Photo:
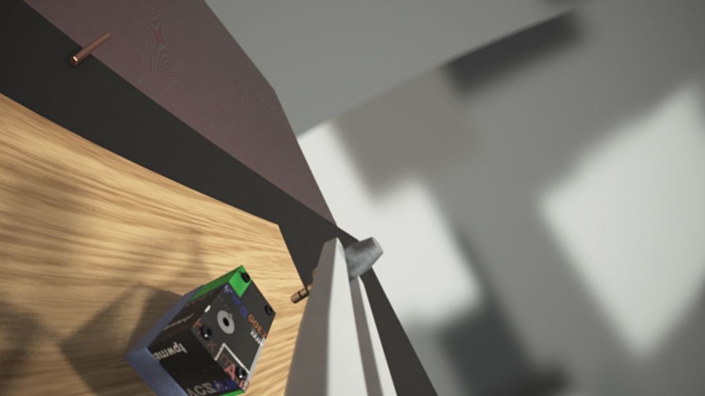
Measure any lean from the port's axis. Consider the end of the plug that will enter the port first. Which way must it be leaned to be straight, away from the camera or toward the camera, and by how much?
Toward the camera, 7°
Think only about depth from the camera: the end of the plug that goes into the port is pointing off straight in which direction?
Away from the camera
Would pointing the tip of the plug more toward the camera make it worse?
No
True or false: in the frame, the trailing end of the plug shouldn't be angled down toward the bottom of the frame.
False
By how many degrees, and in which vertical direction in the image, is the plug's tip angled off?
6° down
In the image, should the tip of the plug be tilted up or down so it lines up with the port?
up
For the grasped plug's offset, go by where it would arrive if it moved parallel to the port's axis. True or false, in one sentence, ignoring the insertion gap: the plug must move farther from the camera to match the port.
False, it must not move farther from the camera.
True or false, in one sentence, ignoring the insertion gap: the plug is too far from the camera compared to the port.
True, it is too far from the camera.
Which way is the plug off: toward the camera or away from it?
Away from the camera, 1.6 mm.
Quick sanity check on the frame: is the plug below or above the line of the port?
Below
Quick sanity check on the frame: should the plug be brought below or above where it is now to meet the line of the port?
Above
